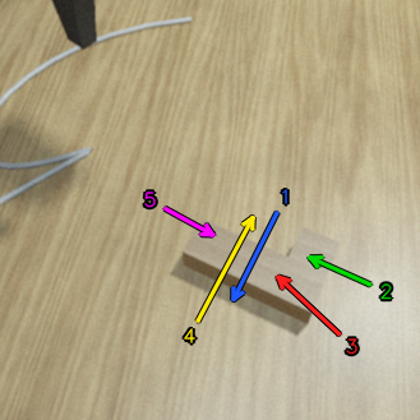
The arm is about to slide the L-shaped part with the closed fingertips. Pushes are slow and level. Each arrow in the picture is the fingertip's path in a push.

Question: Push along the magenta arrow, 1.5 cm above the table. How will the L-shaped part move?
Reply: It slides along with almost no turn.
